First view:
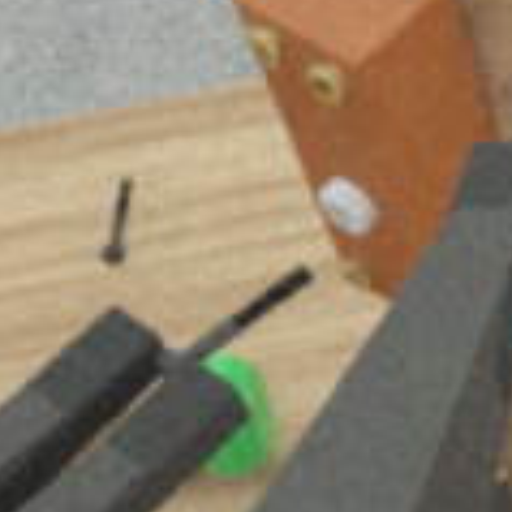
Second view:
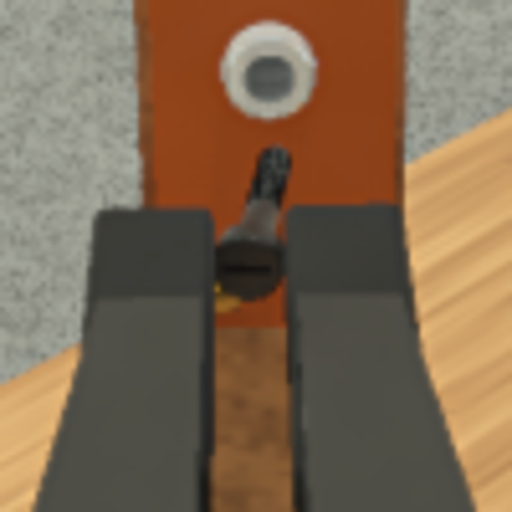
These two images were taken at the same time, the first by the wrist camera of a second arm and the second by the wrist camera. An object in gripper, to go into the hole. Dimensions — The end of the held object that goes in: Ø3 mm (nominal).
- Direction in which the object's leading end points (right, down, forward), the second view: [0.10, -0.41, 0.91]
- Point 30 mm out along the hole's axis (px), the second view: (275, 234)
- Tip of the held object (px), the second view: (275, 161)
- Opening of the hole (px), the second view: (269, 79)
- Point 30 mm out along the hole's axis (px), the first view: (177, 367)
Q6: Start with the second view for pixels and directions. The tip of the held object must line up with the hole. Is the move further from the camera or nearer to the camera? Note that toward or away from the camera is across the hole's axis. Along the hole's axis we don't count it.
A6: Nearer
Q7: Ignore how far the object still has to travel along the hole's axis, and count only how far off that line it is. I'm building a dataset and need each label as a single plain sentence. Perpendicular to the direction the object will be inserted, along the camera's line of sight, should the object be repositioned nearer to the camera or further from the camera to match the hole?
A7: It should be repositioned nearer to the camera.
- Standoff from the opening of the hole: 8.0 mm
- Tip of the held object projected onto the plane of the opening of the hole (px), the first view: (348, 233)
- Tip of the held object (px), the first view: (307, 272)
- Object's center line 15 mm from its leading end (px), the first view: (217, 337)
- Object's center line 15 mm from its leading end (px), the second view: (257, 228)
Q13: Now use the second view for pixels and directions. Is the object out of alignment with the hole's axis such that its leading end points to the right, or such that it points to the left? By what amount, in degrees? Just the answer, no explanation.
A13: 6° right
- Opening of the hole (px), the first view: (339, 214)
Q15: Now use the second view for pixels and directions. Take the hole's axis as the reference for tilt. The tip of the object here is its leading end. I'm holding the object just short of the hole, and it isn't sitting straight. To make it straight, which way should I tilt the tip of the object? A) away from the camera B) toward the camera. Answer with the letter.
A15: B
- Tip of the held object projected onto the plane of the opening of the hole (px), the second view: (273, 122)
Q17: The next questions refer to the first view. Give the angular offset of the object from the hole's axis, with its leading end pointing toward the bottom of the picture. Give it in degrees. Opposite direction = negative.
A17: +8
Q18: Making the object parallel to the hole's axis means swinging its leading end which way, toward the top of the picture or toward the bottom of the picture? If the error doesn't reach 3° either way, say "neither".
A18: Up
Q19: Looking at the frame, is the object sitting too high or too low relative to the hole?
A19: Too low
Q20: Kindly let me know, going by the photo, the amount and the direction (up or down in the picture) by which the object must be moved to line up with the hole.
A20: Up, 2.7 mm
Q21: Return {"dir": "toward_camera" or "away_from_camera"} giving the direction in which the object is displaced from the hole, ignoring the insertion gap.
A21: {"dir": "away_from_camera"}
